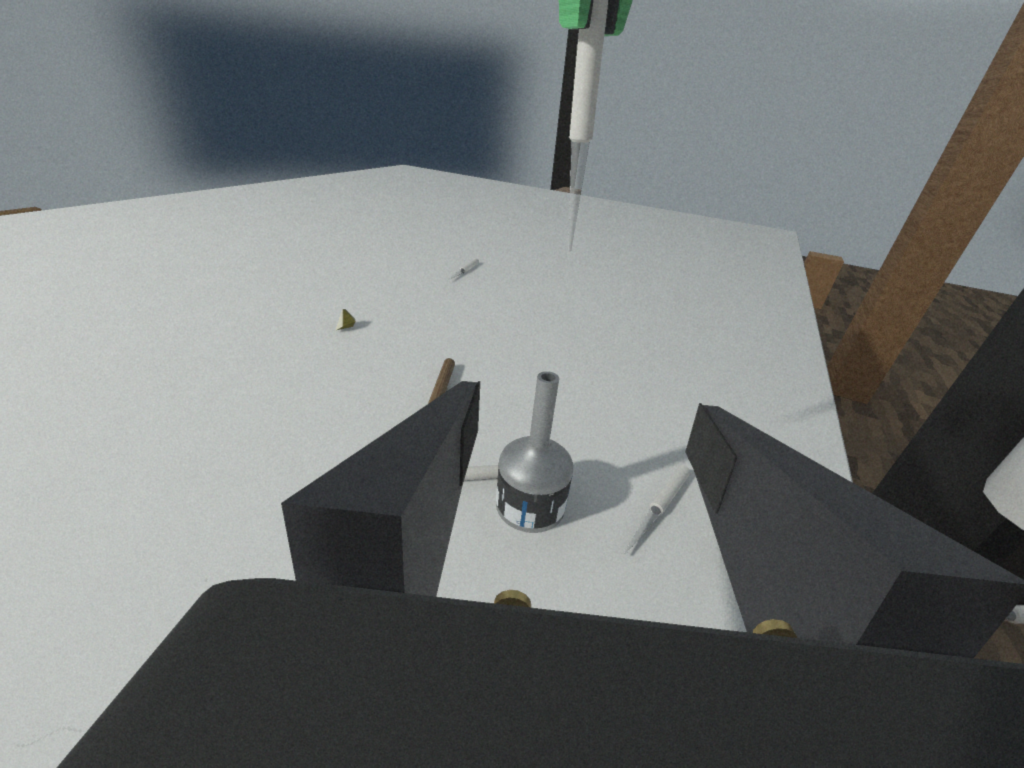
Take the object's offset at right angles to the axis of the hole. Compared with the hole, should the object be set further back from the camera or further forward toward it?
Further forward
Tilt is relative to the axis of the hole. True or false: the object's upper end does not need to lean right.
false
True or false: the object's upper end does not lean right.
true
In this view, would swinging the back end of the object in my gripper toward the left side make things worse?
Yes
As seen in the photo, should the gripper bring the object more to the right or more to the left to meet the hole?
It should bring it more to the left.
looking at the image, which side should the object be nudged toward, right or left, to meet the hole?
left
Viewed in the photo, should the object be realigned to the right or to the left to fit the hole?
Left
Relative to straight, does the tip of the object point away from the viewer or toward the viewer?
away
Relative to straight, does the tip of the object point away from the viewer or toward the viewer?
away
